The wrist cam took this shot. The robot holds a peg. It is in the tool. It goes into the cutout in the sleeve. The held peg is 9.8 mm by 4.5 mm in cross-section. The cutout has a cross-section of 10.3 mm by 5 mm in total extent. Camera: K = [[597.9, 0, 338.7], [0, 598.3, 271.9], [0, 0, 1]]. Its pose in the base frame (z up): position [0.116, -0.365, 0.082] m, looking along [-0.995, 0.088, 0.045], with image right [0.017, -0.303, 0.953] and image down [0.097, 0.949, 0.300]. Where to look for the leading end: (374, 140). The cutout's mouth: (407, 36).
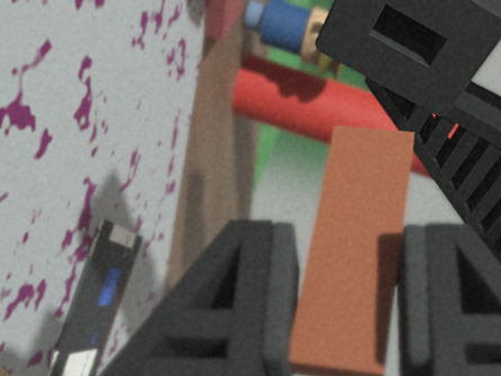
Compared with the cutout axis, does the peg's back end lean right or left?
Right

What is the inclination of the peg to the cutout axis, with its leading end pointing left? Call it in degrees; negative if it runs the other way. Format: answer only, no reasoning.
5

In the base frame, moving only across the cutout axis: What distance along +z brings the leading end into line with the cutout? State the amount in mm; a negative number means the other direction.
0.5

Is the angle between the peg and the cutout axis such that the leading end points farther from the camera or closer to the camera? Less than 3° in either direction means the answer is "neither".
Closer

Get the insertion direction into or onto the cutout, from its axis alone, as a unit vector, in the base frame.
[-0.73, -0.69, 0.01]

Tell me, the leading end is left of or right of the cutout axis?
Left

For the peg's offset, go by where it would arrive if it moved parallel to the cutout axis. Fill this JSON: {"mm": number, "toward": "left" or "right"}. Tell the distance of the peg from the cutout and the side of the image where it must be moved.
{"mm": 0.6, "toward": "right"}

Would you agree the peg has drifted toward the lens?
No

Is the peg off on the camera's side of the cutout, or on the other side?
the other side

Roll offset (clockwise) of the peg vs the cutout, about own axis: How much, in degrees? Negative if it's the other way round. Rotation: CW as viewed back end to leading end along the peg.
-25

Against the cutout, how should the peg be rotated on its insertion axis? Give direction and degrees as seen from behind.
Clockwise 25°

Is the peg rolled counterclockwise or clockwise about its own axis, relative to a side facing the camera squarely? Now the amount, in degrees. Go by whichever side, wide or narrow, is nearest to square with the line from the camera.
Counterclockwise, 6°

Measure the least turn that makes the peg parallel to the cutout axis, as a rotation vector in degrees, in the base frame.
[-4, 4, -15]
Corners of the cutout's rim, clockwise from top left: (385, 4), (446, 39), (428, 66), (369, 33)
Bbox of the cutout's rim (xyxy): [369, 4, 446, 66]
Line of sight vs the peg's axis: 51°
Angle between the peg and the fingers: 8°
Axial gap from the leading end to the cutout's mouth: 24.5 mm
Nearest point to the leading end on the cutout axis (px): (382, 128)
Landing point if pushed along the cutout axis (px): (400, 48)
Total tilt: 16°
